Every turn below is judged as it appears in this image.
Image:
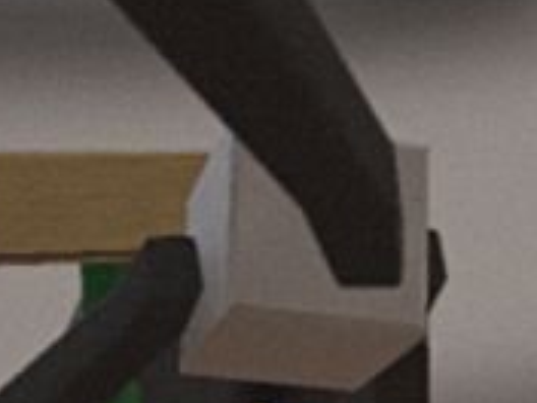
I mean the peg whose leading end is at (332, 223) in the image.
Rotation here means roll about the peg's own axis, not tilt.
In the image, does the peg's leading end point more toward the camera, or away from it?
Toward

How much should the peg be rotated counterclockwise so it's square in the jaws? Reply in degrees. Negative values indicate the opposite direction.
+9.7

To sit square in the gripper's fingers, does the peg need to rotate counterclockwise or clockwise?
Counterclockwise
